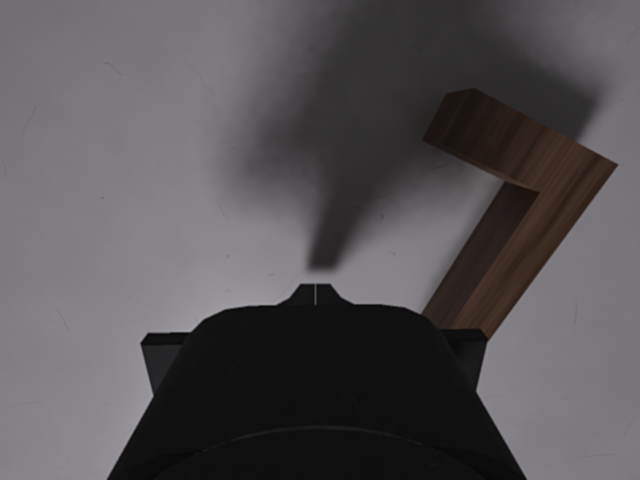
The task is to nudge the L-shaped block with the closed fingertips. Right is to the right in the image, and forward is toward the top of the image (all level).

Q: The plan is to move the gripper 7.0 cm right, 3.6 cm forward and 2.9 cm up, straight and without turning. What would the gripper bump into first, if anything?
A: Nothing
